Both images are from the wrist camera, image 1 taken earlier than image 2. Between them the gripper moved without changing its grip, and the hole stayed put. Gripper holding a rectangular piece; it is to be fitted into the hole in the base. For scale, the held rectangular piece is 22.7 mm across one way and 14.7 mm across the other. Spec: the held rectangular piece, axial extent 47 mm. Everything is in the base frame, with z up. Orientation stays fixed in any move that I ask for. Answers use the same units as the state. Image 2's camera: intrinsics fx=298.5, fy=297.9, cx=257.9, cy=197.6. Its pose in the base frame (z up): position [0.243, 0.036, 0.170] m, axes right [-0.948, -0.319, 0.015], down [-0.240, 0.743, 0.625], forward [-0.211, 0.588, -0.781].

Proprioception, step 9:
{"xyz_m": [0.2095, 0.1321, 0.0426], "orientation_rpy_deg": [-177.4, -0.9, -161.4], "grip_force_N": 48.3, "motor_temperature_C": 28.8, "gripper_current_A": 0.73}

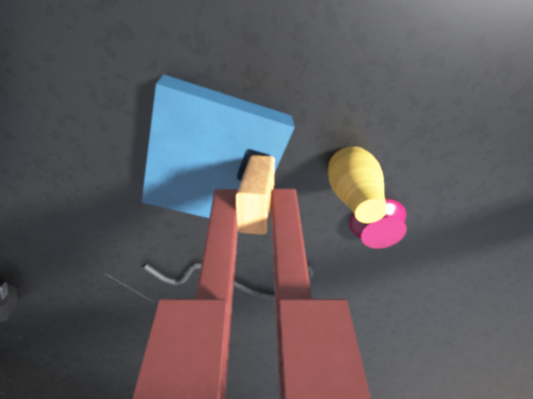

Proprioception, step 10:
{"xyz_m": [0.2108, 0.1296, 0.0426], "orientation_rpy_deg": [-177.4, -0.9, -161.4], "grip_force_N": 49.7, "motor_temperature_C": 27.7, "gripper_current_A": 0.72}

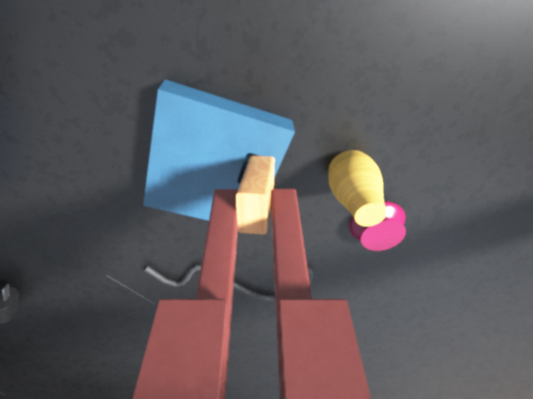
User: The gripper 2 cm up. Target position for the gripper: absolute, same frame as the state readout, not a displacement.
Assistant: [0.2108, 0.1296, 0.0626]
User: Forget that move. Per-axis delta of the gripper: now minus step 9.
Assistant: [0.0013, -0.0025, 0.0000]
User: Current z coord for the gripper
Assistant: 0.0426
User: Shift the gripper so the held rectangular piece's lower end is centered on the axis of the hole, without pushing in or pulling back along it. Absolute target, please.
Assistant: [0.2156, 0.1314, 0.0426]
